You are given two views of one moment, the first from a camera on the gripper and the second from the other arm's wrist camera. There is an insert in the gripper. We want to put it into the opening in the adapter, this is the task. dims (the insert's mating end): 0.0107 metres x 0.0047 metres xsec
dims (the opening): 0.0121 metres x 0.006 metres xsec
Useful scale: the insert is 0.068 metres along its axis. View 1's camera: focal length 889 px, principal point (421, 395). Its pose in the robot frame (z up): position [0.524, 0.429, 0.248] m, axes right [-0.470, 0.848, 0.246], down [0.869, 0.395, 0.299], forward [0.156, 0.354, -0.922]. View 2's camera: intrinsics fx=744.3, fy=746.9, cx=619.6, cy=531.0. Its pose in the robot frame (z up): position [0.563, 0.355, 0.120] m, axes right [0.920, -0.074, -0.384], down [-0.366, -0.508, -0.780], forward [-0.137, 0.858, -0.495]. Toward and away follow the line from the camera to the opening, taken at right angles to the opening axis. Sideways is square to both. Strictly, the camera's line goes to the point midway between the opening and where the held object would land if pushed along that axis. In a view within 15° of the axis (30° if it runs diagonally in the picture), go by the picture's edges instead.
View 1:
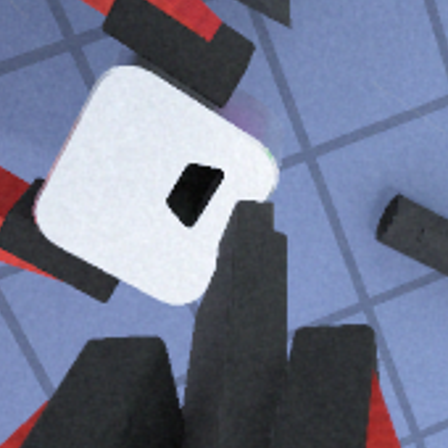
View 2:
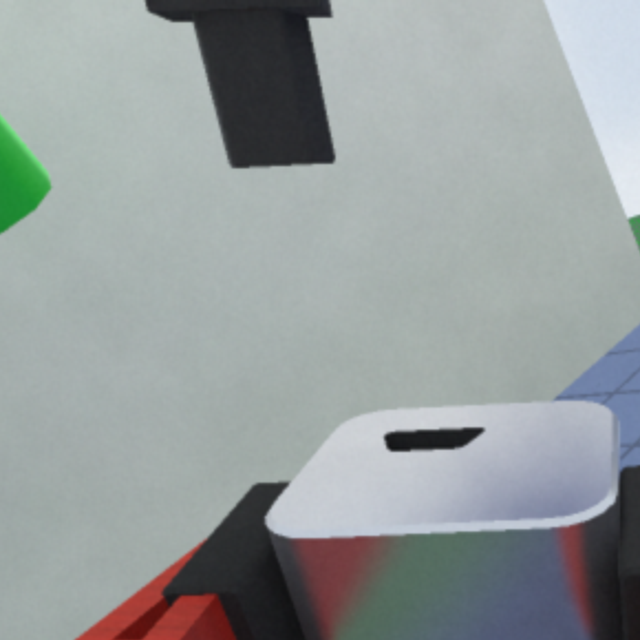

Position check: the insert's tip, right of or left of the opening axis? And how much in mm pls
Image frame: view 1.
right, 8.4 mm

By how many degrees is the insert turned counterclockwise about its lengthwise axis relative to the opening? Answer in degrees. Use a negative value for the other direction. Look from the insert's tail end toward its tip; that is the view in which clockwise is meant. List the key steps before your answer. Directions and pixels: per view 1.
Across its tip, its midline runs from (227, 222) to (259, 234)
Matched to the opening, that would run from (228, 220) to (258, 237)
So it's rolled about 9° counterclockwise
Final answer: 9

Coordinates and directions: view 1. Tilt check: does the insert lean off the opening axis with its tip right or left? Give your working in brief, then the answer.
Tip at (243, 228)
30 mm back along its center line: (234, 356)
If it were straight, that would be at (218, 346)
The difference has a component of 17.7 px right
At about 9.53 px/mm, that's 17.7 / 9.53 = 1.9 mm
Its tail end leans asin(1.9 / 30) = 4° that way, so its tip points left
Final answer: left

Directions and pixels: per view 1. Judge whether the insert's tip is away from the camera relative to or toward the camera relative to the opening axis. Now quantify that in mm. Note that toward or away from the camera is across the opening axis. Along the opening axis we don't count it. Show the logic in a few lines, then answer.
View 1: tip at (243, 228), opening at (192, 192)
View 2: tip at (279, 166), opening at (430, 439)
Let g be the gap along the axis, d the offset away from view 1's camera, and s the offset to the right in view 1
s ≈ 8.4 mm
In view 1 it looks 2.0 mm out along the axis: 0.41 g + 0.91 d - 0.06 s = 2.0
In view 2 it looks 29.8 mm out along the axis: 0.93 g - 0.02 d + 0.38 s = 29.8
Solving: g = 28.4 mm, d = -10.0 mm
Final answer: toward, 10.0 mm

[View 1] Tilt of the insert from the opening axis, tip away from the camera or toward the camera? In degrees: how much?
toward, 1°
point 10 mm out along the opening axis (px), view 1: (183, 217)
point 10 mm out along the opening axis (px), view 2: (414, 354)
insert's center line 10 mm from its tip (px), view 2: (253, 50)
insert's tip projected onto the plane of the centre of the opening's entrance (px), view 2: (346, 425)
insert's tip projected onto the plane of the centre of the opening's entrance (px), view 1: (259, 154)
